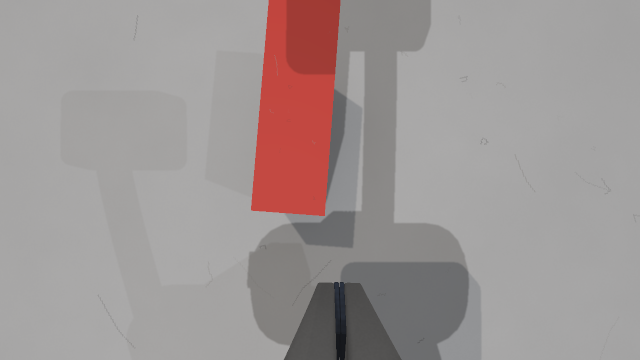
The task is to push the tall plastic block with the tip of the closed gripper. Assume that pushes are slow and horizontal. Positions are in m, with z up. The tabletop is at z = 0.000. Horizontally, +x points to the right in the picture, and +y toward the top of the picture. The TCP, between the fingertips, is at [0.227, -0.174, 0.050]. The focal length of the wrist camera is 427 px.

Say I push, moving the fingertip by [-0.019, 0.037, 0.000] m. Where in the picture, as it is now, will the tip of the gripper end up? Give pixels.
[283, 185]

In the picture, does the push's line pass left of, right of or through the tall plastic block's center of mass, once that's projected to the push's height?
Left of it

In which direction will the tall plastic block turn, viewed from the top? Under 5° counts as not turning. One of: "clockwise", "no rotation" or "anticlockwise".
clockwise

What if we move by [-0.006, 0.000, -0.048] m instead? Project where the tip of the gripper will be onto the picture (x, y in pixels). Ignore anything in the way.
[321, 274]

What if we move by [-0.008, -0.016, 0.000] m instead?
[315, 344]

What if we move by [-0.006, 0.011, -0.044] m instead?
[321, 250]

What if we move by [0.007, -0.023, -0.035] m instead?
[353, 335]

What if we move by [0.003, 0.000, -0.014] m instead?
[346, 289]

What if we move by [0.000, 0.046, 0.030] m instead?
[342, 149]

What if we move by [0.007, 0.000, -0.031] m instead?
[351, 280]
